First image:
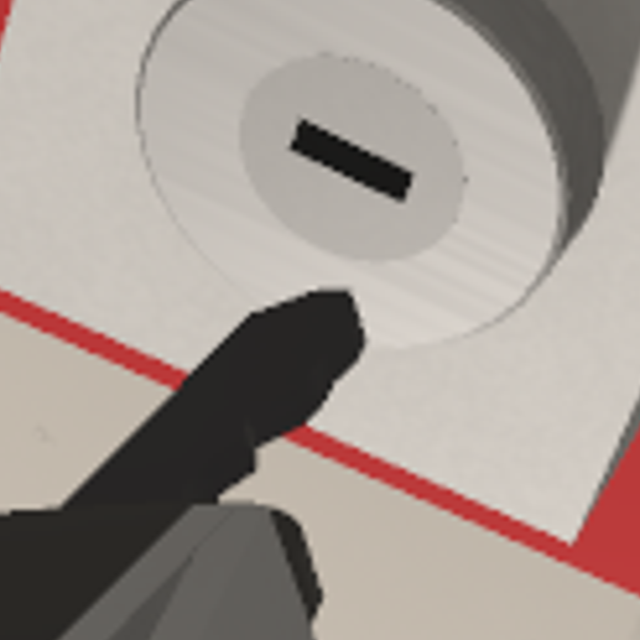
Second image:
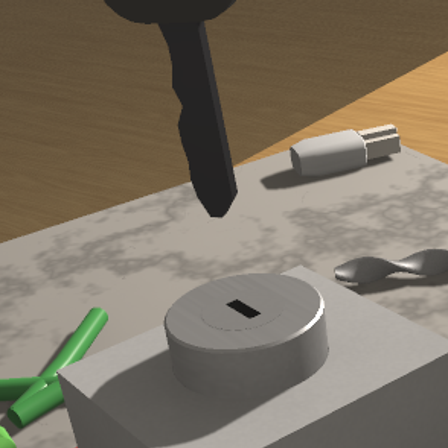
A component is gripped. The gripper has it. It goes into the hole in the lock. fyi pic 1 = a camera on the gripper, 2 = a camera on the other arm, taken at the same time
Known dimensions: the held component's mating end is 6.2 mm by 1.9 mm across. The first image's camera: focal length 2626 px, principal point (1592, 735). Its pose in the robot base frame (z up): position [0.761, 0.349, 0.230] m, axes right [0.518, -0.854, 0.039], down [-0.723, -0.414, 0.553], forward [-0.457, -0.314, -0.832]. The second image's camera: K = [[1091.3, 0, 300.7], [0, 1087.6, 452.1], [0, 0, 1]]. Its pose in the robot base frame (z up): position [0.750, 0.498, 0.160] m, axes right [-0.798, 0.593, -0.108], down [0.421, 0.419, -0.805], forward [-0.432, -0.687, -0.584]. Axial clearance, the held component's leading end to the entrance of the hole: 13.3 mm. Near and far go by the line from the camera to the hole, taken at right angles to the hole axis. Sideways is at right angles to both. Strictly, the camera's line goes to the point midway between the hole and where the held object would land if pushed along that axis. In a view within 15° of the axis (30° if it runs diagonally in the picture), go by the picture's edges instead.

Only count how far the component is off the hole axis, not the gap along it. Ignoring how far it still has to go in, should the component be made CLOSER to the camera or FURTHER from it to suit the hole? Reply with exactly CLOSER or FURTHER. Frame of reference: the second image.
CLOSER

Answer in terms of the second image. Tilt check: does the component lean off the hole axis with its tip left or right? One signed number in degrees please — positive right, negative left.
2

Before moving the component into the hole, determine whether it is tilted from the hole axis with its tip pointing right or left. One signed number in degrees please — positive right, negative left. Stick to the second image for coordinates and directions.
2

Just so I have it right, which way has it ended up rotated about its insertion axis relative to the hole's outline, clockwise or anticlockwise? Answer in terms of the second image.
Anticlockwise

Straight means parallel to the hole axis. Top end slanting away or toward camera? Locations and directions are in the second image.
toward

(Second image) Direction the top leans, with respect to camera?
Toward the camera.

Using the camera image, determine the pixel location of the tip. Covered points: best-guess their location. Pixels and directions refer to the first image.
(336, 306)

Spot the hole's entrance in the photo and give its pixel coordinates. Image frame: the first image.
(352, 161)

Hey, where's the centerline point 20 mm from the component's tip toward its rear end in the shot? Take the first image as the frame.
(187, 466)

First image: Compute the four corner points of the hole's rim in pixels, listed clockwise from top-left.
(300, 117), (415, 173), (403, 204), (289, 149)

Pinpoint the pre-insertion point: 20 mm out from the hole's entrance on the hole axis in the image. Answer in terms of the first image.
(211, 308)

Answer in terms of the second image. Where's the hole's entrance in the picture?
(243, 309)

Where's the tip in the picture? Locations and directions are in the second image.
(219, 214)

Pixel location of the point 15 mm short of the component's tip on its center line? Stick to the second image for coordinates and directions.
(197, 111)

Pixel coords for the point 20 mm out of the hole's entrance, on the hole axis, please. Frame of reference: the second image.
(222, 178)

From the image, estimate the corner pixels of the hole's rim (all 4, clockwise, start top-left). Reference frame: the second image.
(225, 304), (237, 299), (261, 313), (249, 319)

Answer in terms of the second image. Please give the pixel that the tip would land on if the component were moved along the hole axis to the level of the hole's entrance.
(232, 297)

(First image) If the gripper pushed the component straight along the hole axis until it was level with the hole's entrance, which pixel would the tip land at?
(419, 209)

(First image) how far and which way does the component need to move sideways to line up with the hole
4.2 mm left

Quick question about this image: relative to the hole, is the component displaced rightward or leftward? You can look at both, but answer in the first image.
It's displaced rightward.
